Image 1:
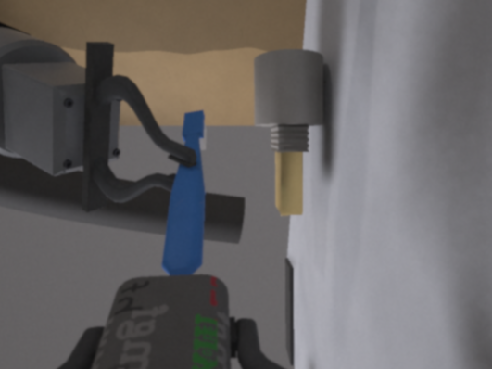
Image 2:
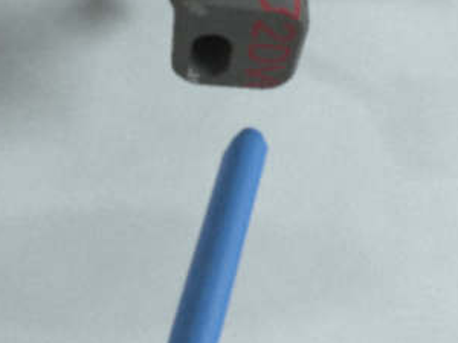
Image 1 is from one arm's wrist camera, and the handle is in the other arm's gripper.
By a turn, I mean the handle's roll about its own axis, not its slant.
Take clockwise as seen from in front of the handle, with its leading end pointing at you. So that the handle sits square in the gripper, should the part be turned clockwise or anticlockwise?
clockwise
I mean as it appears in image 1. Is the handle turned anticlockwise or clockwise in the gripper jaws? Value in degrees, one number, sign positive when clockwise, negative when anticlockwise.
-20
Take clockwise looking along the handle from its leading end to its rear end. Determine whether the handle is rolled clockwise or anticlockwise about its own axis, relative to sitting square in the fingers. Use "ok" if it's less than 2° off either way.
anticlockwise
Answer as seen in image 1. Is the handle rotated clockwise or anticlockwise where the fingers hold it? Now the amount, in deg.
anticlockwise, 20°
